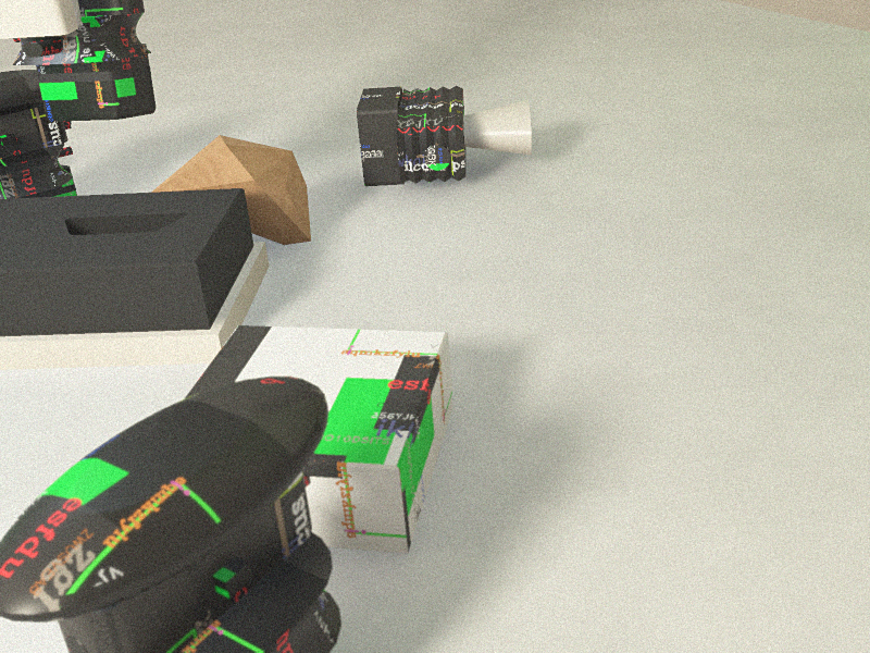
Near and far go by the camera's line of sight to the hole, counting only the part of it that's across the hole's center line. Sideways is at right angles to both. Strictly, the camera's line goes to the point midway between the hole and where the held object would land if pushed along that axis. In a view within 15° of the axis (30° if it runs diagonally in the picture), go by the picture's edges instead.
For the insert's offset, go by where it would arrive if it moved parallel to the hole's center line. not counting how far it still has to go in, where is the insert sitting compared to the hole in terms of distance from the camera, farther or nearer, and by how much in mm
farther, 33.2 mm

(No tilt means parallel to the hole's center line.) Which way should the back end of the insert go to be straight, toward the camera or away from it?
Toward the camera, by 7.6°.

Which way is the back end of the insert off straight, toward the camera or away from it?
Away from the camera, by 7.6°.

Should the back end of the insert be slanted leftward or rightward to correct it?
It should be slanted leftward.

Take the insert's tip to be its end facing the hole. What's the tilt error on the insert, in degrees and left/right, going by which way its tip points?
3.4° left
